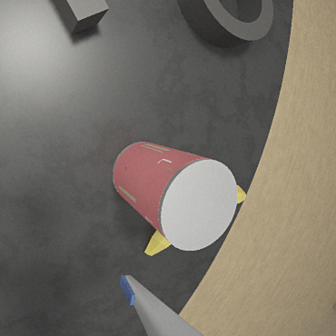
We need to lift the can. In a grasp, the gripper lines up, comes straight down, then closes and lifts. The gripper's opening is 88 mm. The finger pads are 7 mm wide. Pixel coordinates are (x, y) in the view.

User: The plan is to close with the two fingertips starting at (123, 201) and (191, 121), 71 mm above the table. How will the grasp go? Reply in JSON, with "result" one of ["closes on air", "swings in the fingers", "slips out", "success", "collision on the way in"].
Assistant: {"result": "slips out"}
